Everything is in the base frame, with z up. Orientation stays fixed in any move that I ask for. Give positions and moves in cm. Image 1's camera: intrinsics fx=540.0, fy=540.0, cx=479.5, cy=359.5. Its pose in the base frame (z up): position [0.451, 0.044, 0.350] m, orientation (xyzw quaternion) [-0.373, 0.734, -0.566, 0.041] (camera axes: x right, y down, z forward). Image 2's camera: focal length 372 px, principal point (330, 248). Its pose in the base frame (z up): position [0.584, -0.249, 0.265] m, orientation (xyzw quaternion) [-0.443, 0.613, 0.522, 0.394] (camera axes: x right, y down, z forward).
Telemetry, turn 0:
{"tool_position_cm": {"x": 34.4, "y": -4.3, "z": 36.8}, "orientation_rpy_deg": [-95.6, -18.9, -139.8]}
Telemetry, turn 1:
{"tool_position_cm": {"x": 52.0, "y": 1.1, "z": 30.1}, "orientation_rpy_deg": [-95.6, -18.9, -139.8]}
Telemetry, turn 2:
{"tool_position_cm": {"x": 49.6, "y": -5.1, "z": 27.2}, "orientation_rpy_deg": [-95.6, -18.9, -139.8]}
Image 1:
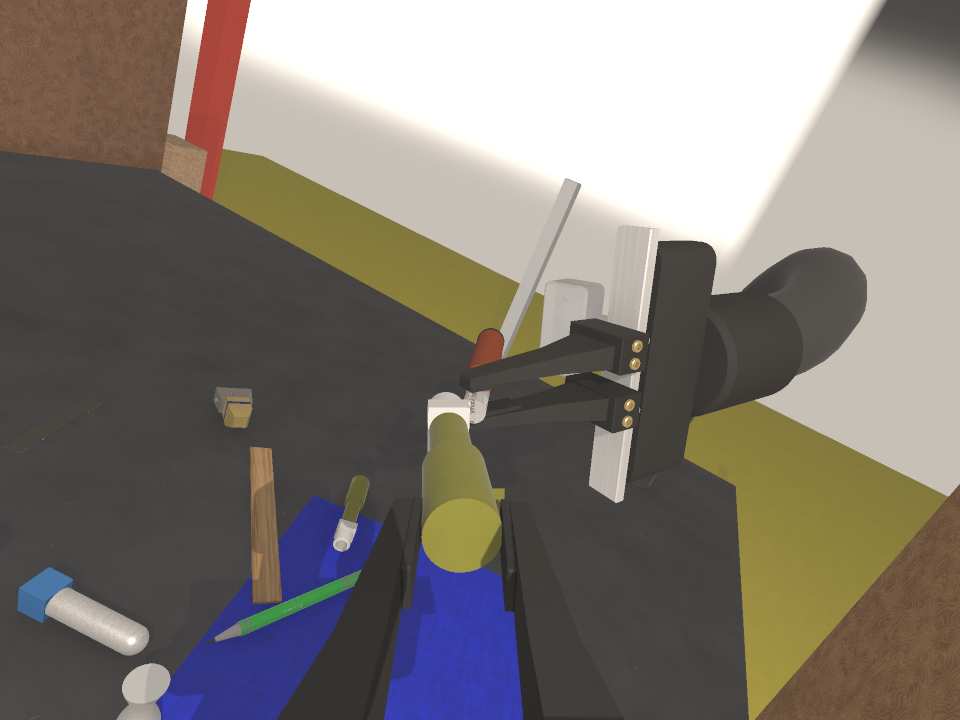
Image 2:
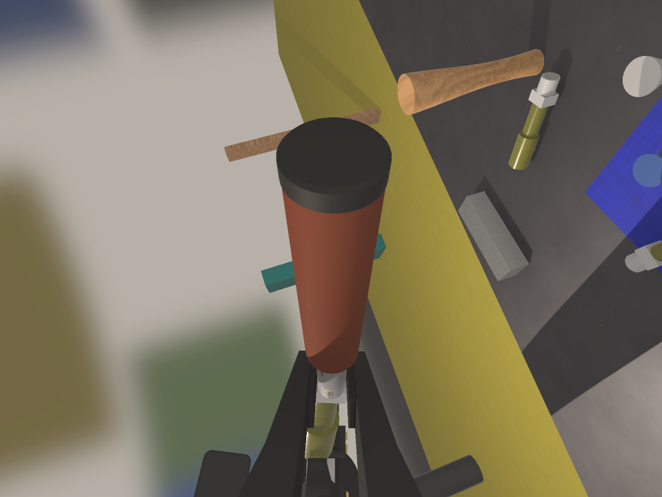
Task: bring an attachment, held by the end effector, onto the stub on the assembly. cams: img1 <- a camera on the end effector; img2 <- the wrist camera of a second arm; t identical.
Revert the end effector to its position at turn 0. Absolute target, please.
{"x": 34.4, "y": -4.3, "z": 36.8}
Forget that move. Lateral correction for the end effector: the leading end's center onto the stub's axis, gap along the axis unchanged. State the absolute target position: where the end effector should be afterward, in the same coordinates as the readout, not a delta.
{"x": 48.8, "y": -5.7, "z": 27.5}
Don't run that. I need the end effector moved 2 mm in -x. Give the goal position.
{"x": 49.4, "y": -5.1, "z": 27.2}
